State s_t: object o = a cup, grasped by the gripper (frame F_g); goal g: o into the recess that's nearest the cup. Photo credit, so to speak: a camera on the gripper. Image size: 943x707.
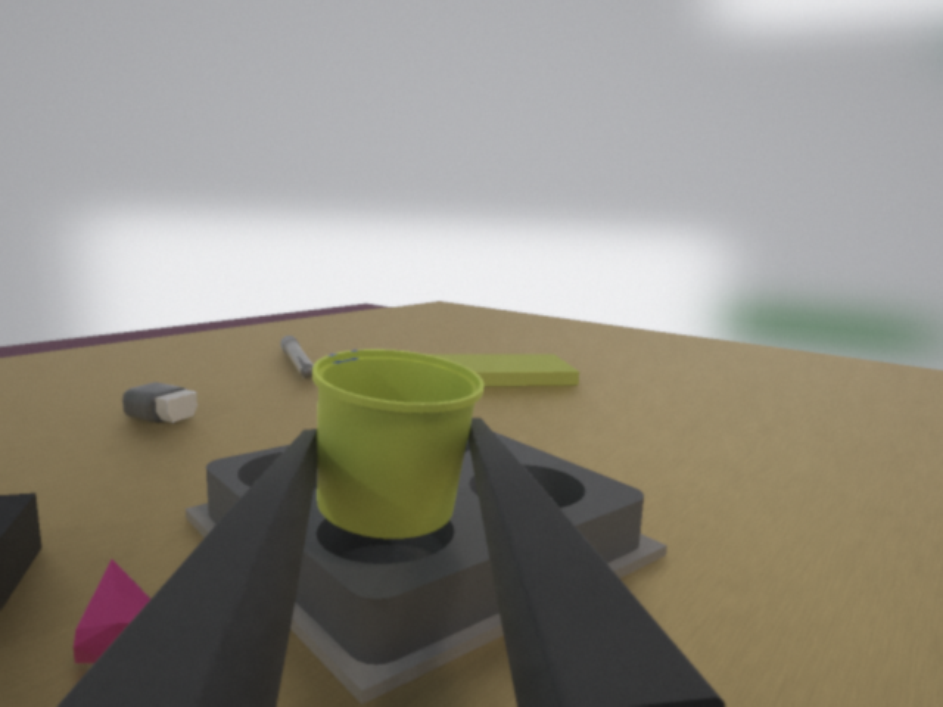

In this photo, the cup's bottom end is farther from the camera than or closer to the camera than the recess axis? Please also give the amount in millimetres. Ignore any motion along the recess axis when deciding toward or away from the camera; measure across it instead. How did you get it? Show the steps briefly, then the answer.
Lower end at (386, 502), recess at (386, 529)
Gap along the axis ≈ 11.8 mm
Pushed straight in, it lands at (385, 541)
Its miss has a component of 11.9 px closer to the camera
Scale that way ≈ 1.64 px/mm
Offset = 11.9 / 1.64 = 7.3 mm
Answer: 7.3 mm closer
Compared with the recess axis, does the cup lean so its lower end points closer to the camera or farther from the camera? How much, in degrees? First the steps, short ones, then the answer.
If it were straight, the cup would be seen about 66° from end-on
It's seen about 62° from end-on
Its top leans 66 - 62 = 4° closer to the camera, so its lower end points farther from the camera
Answer: 4° farther
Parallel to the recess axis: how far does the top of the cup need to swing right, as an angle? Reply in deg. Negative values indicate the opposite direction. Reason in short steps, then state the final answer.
Lower end at (386, 502)
30 mm back along its center line: (397, 399)
If it were straight, that would be at (387, 396)
The difference has a component of 9.7 px right
At about 3.84 px/mm, that's 9.7 / 3.84 = 2.5 mm
Its top leans asin(2.5 / 30) = 5° that way, so its lower end points left
Answer: -5
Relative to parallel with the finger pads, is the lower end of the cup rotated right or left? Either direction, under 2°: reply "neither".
left
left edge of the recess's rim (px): (316, 531)
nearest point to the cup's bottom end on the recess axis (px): (386, 491)
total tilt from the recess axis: 7°
